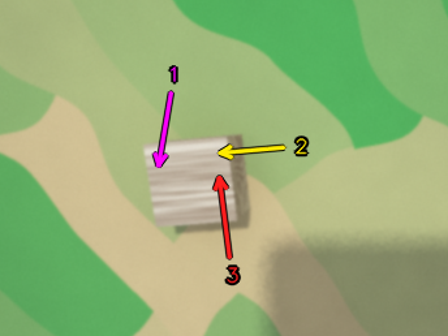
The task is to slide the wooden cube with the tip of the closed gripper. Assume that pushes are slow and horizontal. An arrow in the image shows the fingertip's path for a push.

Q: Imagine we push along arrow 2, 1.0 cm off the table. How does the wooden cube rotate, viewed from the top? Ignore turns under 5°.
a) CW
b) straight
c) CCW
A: c

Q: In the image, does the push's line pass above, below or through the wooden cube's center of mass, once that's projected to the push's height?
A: Above it

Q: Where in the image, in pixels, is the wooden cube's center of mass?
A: [201, 178]

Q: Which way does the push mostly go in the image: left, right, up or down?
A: left

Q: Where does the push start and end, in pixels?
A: From [283, 147] to [220, 153]
